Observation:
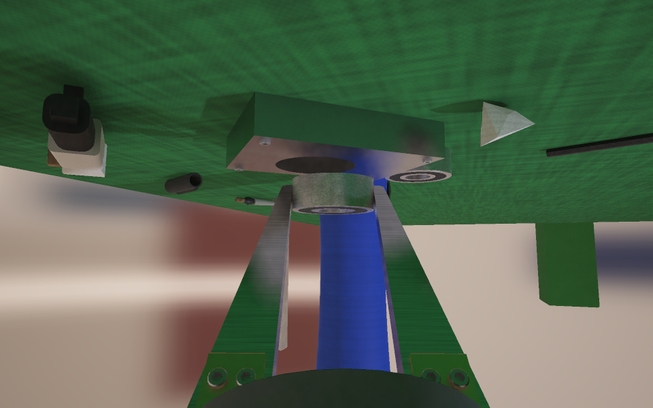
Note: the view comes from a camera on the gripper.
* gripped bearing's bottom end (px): (332, 180)
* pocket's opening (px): (315, 166)
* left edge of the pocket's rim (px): (275, 165)
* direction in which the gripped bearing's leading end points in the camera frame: [0.01, -0.99, 0.12]
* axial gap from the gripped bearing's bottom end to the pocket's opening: 0.0079 m
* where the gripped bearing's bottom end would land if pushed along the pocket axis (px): (333, 164)
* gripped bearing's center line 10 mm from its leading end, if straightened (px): (332, 201)
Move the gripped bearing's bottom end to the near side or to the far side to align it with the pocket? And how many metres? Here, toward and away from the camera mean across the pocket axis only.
Unclear from this view: probably between 0.0020 m to the far side and 0.0120 m to the far side. I'd look again from closer, or from another side.
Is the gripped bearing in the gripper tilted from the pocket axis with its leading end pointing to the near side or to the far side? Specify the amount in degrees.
0 deg
